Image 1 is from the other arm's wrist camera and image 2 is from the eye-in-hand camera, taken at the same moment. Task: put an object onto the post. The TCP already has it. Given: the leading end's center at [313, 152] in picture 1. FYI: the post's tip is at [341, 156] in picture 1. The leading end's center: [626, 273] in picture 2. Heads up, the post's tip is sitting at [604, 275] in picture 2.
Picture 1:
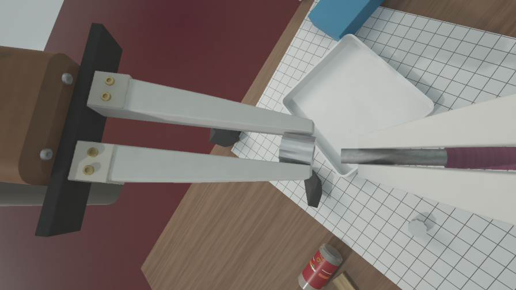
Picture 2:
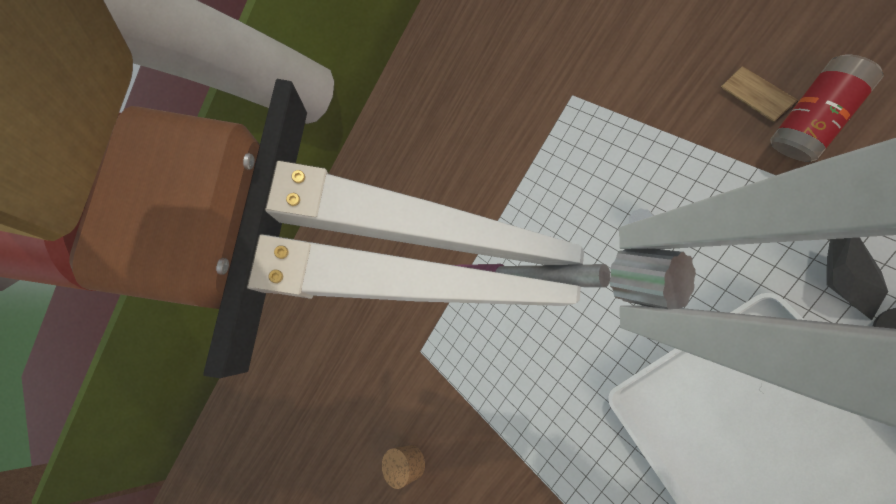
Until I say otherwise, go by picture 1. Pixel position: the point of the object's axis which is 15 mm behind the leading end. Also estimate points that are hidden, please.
[284, 147]

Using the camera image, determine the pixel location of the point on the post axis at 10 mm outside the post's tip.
[321, 155]

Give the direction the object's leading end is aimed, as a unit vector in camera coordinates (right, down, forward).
[0.94, 0.17, -0.28]

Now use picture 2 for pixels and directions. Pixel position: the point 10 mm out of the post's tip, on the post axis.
[634, 275]

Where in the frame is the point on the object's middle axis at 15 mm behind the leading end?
[676, 281]

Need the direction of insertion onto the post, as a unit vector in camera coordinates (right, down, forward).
[-0.68, 0.04, 0.73]

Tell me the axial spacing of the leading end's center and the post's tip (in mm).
12.5 mm

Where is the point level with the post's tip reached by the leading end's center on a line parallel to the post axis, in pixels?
[588, 273]

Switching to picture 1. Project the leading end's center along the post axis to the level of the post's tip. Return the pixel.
[339, 153]

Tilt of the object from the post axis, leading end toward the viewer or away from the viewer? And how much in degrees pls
away, 6°

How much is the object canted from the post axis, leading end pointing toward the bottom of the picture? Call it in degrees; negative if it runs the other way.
10

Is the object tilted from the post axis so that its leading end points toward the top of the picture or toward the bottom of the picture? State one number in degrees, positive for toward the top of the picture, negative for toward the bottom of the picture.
-10

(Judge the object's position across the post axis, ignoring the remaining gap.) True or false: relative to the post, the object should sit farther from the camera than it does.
True

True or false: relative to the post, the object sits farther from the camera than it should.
False

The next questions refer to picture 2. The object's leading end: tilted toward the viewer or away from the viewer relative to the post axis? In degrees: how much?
away, 8°
